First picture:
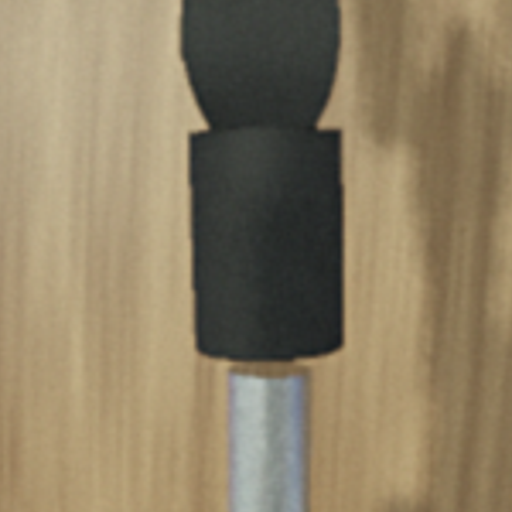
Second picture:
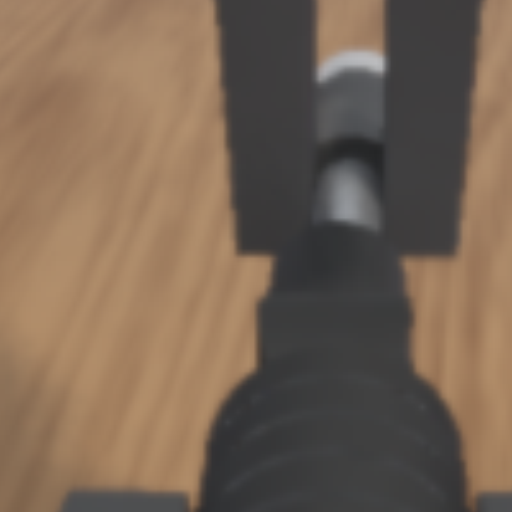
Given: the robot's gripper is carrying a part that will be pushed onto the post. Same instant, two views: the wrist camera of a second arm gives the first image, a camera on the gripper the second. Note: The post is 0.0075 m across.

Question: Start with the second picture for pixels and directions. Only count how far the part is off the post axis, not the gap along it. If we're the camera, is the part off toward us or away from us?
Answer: toward us
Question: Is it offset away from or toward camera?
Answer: Toward
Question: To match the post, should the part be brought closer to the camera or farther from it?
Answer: Farther
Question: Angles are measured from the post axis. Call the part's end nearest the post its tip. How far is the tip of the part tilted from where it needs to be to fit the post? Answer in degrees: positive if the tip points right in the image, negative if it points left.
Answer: -2°
